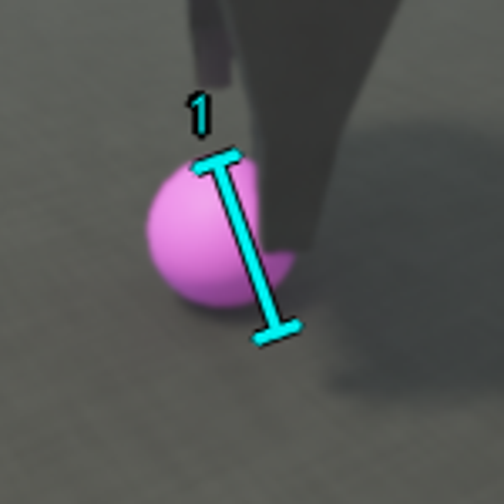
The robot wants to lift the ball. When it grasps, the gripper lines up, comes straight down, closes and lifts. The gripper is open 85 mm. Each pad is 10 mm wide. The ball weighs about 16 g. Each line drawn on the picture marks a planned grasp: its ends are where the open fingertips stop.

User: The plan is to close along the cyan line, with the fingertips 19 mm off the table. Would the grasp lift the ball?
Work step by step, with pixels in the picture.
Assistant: Open fingertips: (216, 161) and (277, 332)
Way in: clear.
The fingers overlap it by 18 mm from their tips.
Width at the pads: 36 mm
Once gripped, the pads press on it about 10° from head-on.
Weight: about 16 g
Center of mass: (223, 232), 5 mm horizontally from the middle of where it's gripped
The pads can hold that.
Answer: Yes.
